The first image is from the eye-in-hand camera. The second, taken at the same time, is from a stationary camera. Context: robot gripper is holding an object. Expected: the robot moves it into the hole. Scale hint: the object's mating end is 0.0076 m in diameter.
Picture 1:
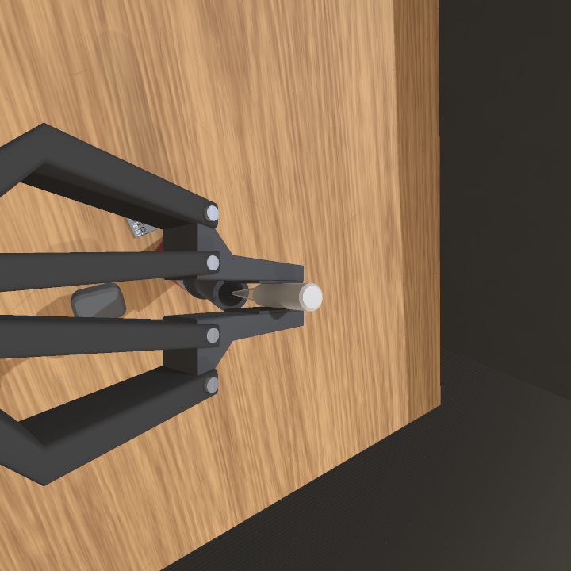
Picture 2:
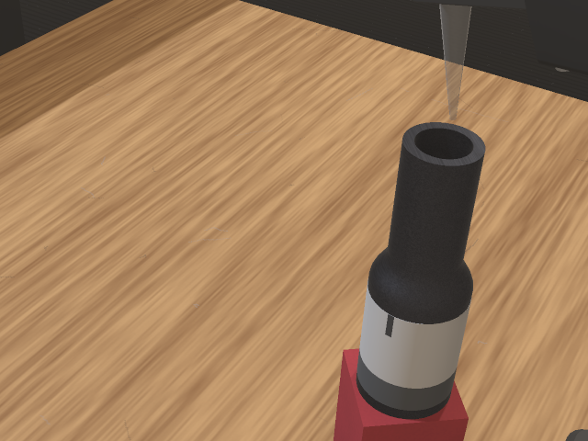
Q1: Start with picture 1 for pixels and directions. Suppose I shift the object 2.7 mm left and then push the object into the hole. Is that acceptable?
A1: No. That move goes the wrong way. Swing the object's tail end 12° toward the bottom of the picture, pivoting on its tip. Shift the object 2.7 mm right. Then push it straight in.
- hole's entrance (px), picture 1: [231, 293]
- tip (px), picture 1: [232, 293]
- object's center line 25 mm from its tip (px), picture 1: [252, 294]
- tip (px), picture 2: [452, 118]
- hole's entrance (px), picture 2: [443, 143]
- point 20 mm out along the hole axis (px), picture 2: [455, 73]
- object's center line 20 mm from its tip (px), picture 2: [454, 51]
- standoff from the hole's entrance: 9.6 mm
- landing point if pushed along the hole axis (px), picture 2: [447, 151]
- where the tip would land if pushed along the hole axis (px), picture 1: [226, 289]
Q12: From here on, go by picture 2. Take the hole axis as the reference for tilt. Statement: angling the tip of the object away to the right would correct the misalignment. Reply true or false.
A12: false
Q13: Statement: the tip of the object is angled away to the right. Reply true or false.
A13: true
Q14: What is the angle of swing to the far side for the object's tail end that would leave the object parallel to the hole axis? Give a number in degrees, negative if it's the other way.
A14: 10
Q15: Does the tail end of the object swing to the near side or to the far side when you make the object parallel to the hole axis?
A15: far side
